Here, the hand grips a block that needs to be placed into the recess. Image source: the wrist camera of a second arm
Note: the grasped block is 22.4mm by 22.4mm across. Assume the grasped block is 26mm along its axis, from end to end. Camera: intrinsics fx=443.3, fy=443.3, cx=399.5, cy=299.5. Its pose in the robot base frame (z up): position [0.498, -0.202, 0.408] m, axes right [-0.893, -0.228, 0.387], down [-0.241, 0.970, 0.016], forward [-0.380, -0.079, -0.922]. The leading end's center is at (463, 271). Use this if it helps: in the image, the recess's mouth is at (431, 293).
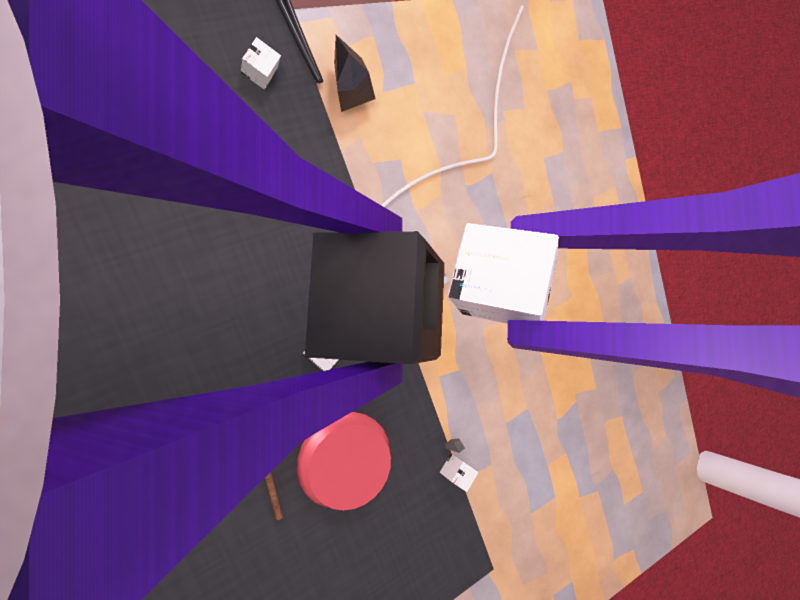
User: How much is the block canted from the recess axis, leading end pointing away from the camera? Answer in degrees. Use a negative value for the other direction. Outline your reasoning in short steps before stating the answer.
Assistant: If it were straight, the block would be seen about 84° from end-on
It's seen about 77° from end-on
Its rear end leans 84 - 77 = 7° towards the camera, so its leading end points away from the camera
Answer: 7

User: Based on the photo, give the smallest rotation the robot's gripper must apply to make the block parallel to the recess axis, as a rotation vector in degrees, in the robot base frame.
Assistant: [7, -5, 7]

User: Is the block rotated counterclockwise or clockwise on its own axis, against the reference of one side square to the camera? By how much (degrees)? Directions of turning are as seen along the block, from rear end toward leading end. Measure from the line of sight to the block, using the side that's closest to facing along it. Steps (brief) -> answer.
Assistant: Across its leading end, its midline runs from (454, 305) to (471, 238)
Square to the camera, that would run from (456, 305) to (469, 236)
So it's rolled about 16° clockwise
Answer: clockwise, 16°

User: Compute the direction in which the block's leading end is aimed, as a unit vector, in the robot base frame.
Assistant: [0.73, 0.00, -0.68]

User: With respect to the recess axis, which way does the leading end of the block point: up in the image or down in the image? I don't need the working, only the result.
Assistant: up

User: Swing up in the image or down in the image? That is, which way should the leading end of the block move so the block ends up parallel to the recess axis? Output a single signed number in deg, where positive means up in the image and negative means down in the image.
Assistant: -9

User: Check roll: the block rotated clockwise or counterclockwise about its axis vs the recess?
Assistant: clockwise

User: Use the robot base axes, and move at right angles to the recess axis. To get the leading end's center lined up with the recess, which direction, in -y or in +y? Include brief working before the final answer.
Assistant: Move down in the image ≈ 6.8 mm, along [-0.24, 0.97, -0.03]
Move away from the camera ≈ -0.5 mm, along [-0.58, -0.17, -0.80]
y: 6.8 × 0.97 + -0.5 × -0.17 = 6.7 mm
Answer: +y

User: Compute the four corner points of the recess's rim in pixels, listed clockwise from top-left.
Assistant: (426, 248), (439, 263), (436, 331), (422, 328)

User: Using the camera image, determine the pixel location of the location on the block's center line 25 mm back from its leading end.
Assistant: (547, 285)

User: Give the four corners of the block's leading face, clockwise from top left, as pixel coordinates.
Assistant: (465, 225), (476, 250), (461, 312), (447, 296)

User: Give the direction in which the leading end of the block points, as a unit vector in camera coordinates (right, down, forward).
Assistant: [-0.92, -0.19, 0.35]

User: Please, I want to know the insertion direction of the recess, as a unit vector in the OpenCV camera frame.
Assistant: [-0.97, -0.03, 0.25]

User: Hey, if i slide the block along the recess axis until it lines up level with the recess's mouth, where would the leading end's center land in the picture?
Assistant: (432, 271)
